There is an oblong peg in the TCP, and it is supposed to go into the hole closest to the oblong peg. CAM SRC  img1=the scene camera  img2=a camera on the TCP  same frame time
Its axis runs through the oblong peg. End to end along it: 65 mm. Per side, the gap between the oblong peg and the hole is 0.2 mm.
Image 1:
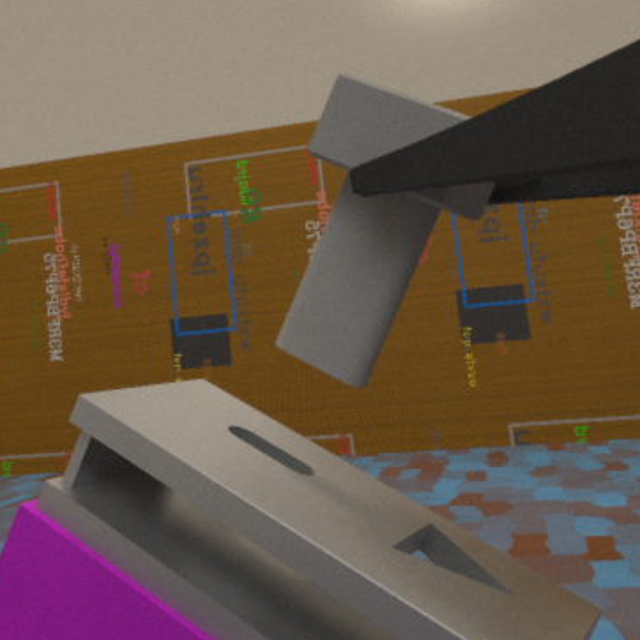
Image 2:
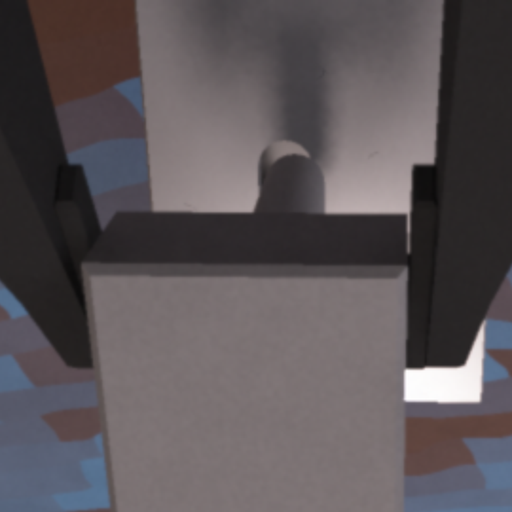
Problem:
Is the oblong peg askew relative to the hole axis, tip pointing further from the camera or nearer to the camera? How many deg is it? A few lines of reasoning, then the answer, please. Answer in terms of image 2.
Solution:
Tip at (296, 233)
50 mm back along its center line: (263, 363)
If it were straight, that would be at (276, 363)
The difference has a component of 2.7 px further from the camera
At about 7.93 px/mm, that's 2.7 / 7.93 = 0.3 mm
Its back end leans asin(0.3 / 50) = 0° that way
Answer: 0°
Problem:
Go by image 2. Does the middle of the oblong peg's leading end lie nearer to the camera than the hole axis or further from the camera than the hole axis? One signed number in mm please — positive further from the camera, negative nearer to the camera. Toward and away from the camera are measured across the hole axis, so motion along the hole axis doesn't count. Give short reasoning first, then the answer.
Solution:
Image 2: tip at (296, 233), hole at (286, 213)
Image 1: tip at (319, 365), hole at (270, 450)
Let g be the gap along the axis, d the offset away from image 2's camera, and s the offset to the right in image 2
s ≈ 2.1 mm
In image 2 it looks 2.6 mm out along the axis: 0.29 g + 0.96 d - 0.02 s = 2.6
In image 1 it looks 22.3 mm out along the axis: 0.95 g + 0.16 d - 0.26 s = 22.3
Solving: g = 24.8 mm, d = -4.8 mm
Answer: -4.8
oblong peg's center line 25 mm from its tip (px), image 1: (361, 267)
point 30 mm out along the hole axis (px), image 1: (317, 336)
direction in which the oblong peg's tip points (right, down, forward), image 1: [-0.38, 0.92, 0.07]
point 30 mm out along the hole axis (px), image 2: (275, 271)
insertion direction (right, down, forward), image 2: [0.00, -0.51, 0.86]
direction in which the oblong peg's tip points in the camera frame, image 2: [0.03, -0.51, 0.86]
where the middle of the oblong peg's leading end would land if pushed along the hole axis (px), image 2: (303, 188)
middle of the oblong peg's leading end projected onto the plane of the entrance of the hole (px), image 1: (280, 460)
